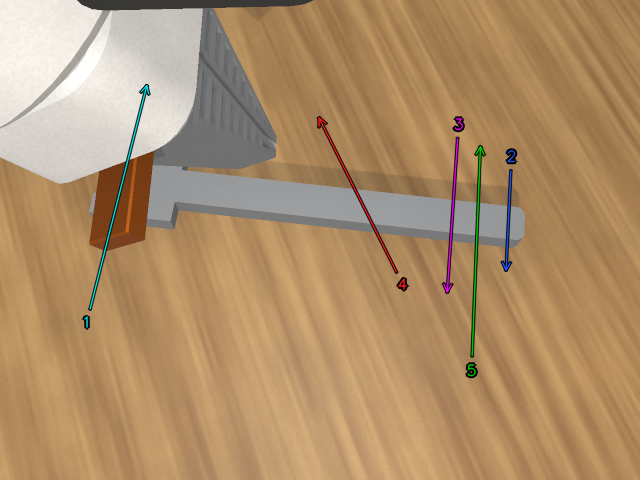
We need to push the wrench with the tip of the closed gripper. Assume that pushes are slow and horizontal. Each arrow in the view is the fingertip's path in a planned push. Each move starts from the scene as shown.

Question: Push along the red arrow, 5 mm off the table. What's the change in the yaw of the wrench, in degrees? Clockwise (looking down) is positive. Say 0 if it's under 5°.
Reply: -40

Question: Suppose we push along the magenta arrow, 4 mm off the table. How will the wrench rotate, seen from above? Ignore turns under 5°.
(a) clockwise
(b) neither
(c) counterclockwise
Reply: a

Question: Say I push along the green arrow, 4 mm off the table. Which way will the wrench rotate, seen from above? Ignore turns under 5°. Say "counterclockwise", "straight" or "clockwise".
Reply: counterclockwise
